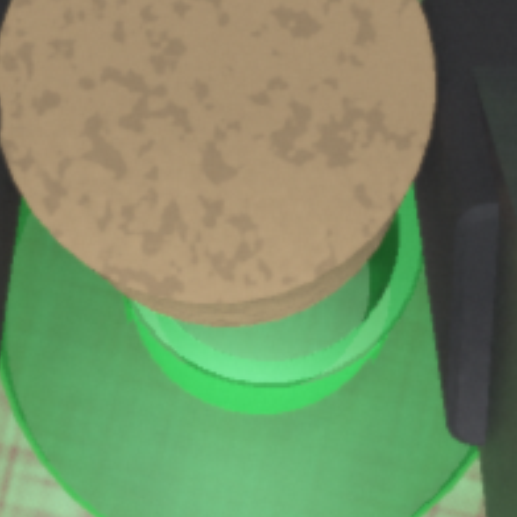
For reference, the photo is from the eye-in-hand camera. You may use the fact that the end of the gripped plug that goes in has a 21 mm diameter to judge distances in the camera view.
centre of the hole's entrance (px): (268, 229)
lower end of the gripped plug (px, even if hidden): (238, 197)
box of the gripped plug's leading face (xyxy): [117, 77, 360, 318]
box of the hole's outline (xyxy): [137, 100, 400, 361]
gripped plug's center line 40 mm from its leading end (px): (215, 92)
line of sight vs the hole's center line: 7°
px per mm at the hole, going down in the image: 11.9
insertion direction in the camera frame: [0.00, 0.17, 0.99]
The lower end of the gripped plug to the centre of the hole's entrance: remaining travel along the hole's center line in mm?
Hard to tell from nearly end-on: about 23 to 44 mm. A look from the side would help.
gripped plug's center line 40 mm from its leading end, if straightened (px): (245, 92)
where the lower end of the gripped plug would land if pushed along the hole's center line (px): (234, 262)
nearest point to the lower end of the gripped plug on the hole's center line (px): (280, 156)
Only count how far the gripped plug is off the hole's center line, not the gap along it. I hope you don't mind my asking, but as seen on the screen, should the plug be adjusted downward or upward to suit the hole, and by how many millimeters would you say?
Upward, 2.8 mm
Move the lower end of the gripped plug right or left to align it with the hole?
right
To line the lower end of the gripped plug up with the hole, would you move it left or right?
right
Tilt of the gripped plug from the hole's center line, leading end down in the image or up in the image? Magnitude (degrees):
0°
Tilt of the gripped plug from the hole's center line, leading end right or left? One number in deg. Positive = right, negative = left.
2
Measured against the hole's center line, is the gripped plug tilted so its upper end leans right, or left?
left
